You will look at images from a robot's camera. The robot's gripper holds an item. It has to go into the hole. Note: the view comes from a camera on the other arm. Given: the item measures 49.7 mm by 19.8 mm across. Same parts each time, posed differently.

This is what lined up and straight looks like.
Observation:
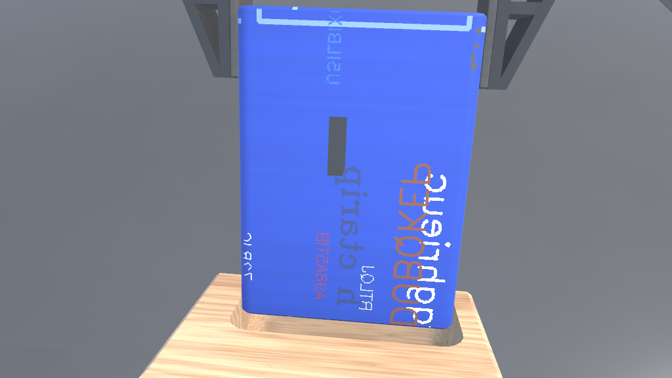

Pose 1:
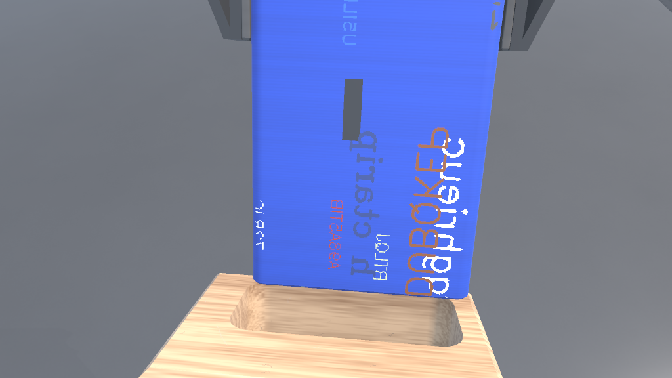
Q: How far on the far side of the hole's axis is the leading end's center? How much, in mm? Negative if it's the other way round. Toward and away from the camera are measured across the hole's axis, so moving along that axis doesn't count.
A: 0

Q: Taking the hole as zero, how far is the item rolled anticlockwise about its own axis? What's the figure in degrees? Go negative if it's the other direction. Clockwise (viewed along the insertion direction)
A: 0

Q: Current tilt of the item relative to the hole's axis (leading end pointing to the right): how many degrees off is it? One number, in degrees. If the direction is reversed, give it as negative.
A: 0

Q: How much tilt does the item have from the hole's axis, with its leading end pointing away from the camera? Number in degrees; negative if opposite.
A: 0

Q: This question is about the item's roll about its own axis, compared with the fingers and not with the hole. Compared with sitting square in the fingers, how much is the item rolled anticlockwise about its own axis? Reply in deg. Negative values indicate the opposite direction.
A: -4

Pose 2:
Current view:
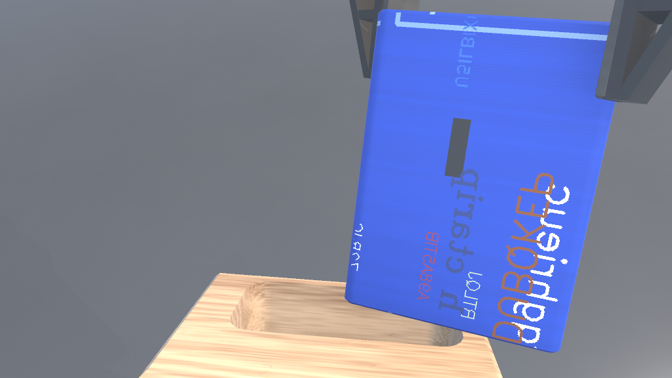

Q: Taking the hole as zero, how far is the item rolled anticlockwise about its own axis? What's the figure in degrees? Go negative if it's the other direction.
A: -14

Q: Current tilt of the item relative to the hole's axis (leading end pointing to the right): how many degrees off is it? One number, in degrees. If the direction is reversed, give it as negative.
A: -3

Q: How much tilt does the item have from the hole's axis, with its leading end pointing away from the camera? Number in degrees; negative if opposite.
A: -4

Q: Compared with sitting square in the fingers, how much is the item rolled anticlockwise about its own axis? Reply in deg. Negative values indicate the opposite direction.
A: 27

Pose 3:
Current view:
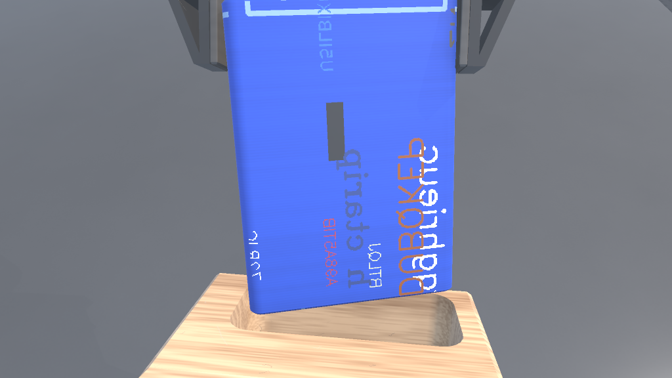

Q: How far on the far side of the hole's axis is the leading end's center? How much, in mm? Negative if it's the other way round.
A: 3

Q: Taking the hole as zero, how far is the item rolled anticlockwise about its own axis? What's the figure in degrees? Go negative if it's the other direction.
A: 16

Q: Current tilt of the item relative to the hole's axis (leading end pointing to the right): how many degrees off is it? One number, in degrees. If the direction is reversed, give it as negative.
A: 5

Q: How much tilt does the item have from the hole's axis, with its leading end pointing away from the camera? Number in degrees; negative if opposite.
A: -1

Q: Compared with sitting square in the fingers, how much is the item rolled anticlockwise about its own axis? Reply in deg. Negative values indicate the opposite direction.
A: 16

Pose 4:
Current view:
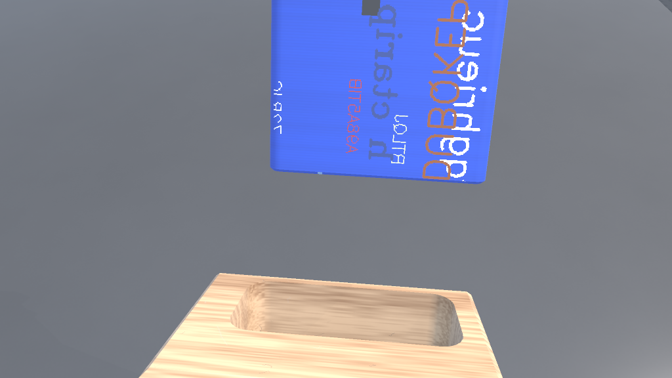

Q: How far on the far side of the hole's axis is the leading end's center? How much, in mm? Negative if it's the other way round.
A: 7

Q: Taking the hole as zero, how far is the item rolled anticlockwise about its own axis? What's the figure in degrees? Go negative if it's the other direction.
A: 0

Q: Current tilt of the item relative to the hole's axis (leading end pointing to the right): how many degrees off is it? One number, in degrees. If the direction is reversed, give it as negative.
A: 0

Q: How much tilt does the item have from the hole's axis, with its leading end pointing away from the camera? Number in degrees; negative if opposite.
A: 0

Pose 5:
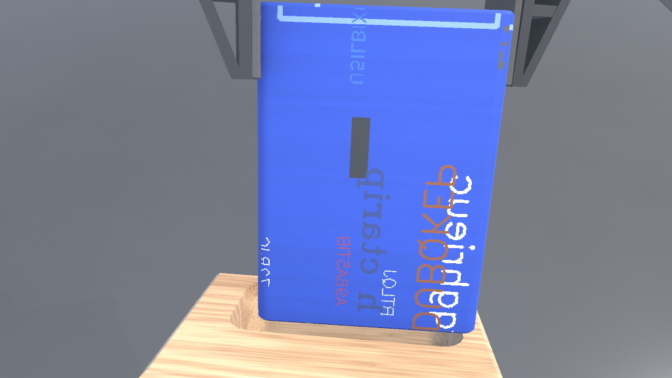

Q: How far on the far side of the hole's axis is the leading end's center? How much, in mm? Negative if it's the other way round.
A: -3

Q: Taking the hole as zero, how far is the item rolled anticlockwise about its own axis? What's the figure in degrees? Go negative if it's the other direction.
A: 2

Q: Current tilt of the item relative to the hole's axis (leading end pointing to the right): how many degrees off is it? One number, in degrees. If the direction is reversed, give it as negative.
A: 0

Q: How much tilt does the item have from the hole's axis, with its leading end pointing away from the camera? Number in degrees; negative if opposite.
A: 0

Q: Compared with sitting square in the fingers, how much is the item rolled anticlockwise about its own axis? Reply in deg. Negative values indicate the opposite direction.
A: -17

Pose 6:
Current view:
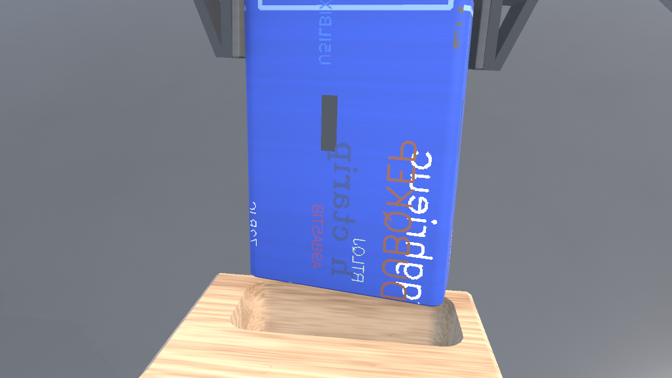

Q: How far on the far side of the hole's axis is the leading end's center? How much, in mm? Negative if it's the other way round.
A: 7

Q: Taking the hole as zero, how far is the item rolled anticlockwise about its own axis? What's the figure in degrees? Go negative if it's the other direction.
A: -12

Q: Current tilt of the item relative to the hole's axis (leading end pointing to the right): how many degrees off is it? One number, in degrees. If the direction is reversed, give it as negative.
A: 1

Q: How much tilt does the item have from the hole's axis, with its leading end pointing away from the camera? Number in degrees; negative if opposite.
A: 0

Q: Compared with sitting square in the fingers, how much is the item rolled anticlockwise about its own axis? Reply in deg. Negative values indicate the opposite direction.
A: -12

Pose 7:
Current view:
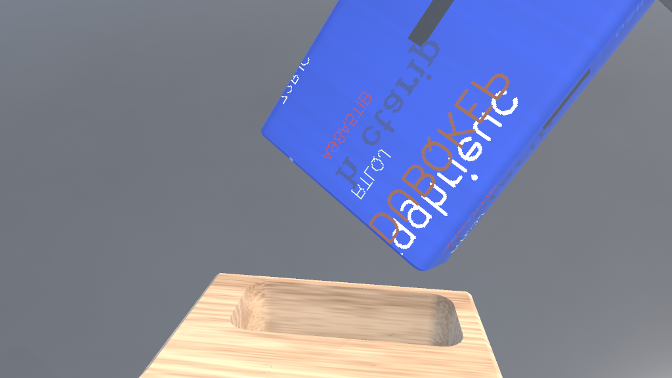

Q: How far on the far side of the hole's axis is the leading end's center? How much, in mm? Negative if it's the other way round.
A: -3

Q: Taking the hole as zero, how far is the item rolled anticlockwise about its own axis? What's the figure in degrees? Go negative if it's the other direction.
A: -27

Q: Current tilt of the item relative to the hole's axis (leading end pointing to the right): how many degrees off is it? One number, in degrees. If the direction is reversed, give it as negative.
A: -31

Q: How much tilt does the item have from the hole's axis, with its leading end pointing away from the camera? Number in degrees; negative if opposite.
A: 2
